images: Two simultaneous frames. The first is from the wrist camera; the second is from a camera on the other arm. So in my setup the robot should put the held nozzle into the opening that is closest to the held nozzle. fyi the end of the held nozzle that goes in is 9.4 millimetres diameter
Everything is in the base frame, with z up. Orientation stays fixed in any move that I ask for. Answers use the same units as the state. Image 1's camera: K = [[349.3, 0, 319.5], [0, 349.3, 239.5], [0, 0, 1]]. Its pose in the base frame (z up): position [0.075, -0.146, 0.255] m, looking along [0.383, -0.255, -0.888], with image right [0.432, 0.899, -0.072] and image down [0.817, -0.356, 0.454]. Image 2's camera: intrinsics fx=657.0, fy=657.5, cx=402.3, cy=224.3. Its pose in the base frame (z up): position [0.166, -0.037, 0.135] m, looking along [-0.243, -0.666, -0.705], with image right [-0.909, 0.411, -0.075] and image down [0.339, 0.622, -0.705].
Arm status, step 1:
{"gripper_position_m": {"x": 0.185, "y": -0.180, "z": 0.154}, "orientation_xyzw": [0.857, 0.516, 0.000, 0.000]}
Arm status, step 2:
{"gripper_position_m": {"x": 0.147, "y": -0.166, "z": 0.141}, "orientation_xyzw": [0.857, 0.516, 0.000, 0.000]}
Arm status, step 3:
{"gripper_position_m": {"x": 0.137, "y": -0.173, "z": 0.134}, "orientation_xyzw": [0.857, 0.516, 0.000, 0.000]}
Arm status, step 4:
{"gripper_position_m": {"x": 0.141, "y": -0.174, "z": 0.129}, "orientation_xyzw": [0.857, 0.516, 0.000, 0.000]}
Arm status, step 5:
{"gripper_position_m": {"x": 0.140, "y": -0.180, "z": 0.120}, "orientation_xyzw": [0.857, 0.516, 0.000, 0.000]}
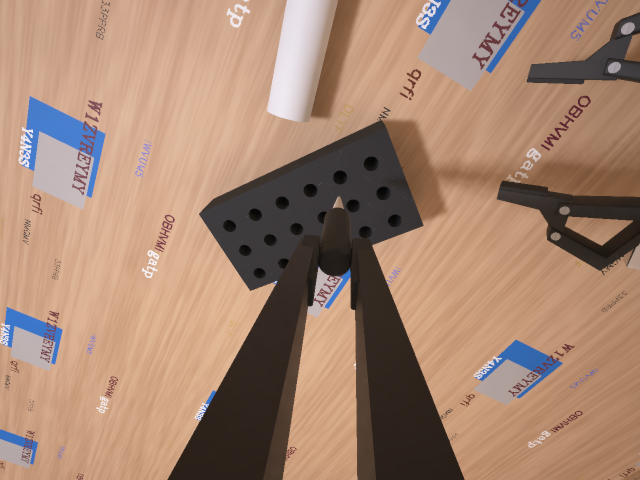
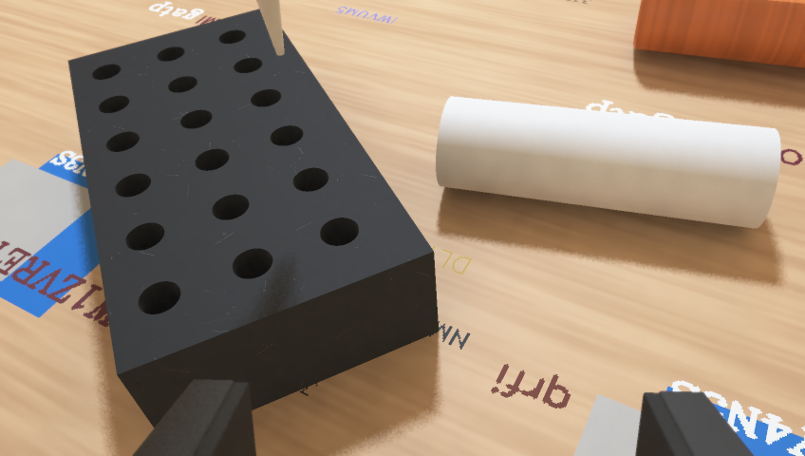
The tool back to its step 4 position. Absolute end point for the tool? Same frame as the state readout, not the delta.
{"x": 0.141, "y": -0.174, "z": 0.129}
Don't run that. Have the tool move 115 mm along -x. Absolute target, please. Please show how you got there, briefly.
Now at {"x": 0.140, "y": -0.180, "z": 0.120}
Move by {"x": -0.115, "y": 0.000, "z": 0.000}
x: 0.140 - 0.115 = 0.025
y: -0.180 + 0.000 = -0.180
z: 0.120 + 0.000 = 0.120
So: {"x": 0.025, "y": -0.180, "z": 0.120}
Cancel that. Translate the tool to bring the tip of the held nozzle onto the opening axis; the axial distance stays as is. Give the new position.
{"x": 0.140, "y": -0.180, "z": 0.120}
